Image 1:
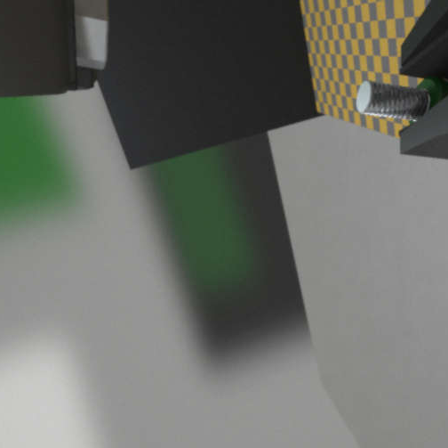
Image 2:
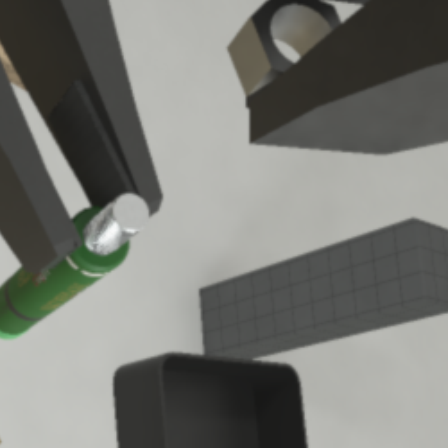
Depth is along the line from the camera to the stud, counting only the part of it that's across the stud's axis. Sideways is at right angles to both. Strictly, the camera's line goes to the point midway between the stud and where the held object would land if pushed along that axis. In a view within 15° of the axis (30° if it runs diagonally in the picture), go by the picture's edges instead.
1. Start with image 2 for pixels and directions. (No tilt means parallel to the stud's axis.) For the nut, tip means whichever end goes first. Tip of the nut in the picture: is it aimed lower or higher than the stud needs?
lower
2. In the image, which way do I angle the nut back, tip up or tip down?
Tip up
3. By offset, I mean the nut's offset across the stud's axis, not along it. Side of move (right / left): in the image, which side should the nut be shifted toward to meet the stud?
Right
